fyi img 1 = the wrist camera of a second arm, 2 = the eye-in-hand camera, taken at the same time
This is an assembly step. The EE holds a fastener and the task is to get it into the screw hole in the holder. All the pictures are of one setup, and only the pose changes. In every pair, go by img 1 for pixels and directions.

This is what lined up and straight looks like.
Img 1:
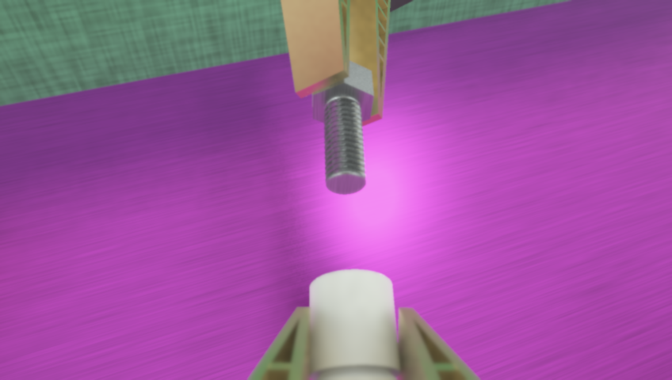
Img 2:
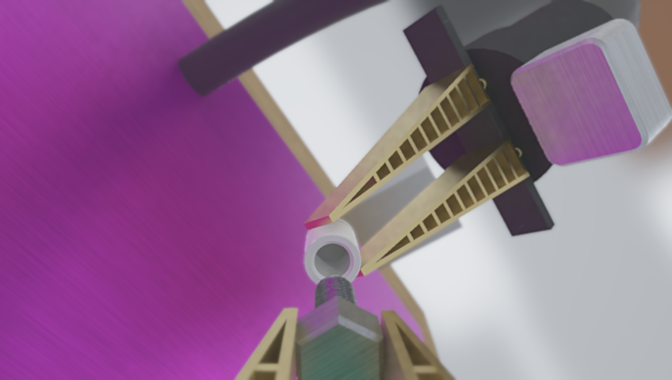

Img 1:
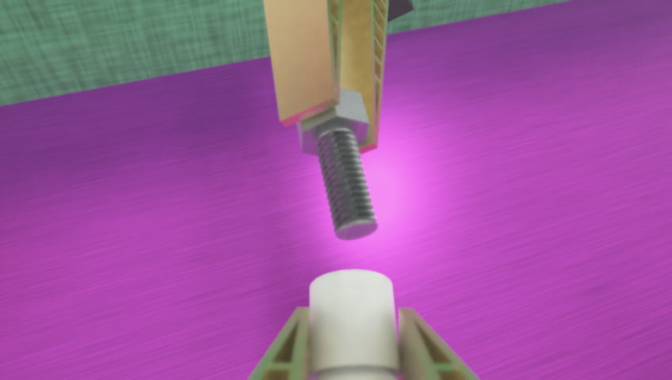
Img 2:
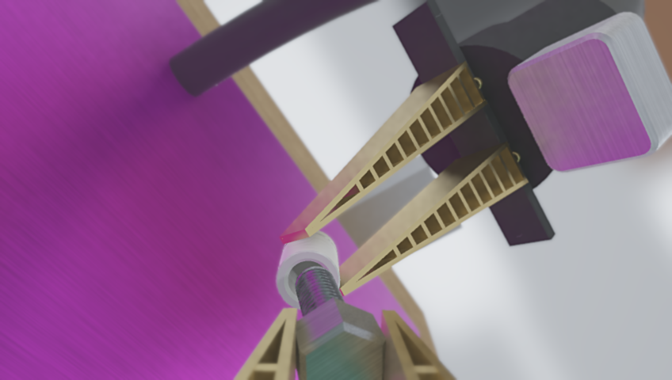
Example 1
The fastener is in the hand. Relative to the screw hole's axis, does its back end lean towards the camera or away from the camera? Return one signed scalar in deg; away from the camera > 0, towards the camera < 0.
-6.0
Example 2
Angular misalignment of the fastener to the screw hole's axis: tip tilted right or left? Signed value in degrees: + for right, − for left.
9.5
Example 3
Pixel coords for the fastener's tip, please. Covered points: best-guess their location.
[357, 232]
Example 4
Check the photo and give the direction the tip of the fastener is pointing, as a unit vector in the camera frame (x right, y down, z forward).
[0.20, 0.88, -0.44]
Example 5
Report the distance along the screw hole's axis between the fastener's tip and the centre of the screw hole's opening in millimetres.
10.7 mm

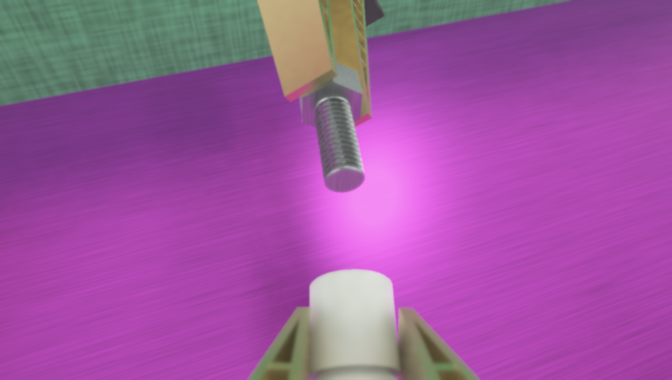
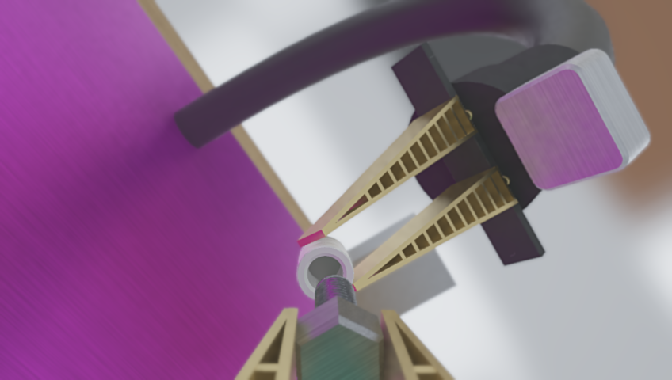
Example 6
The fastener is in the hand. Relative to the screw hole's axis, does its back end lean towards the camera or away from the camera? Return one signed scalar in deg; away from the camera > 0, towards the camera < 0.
4.1
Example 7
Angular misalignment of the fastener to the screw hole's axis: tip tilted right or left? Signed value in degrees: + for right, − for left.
5.9
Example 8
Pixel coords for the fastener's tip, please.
[344, 181]
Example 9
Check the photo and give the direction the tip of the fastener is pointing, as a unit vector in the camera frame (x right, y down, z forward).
[0.13, 0.80, -0.59]
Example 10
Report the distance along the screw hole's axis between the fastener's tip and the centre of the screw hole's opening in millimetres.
24.8 mm

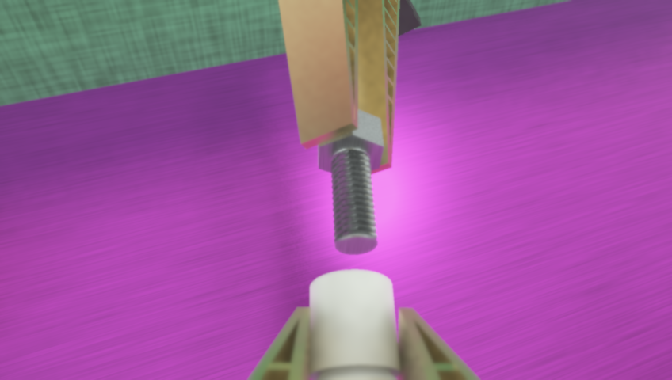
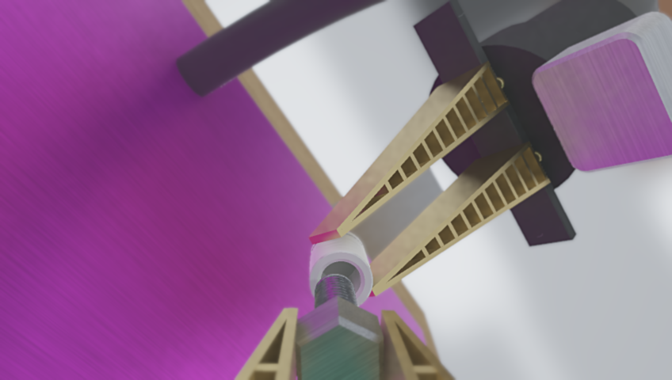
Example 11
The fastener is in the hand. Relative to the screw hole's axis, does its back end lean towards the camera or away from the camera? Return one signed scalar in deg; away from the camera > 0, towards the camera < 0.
0.3
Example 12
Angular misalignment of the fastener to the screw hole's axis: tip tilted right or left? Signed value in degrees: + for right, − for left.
0.7
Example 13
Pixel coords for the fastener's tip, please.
[356, 246]
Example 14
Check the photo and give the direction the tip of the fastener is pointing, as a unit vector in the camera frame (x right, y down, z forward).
[0.04, 0.84, -0.54]
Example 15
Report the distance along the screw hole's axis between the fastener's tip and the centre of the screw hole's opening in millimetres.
9.6 mm
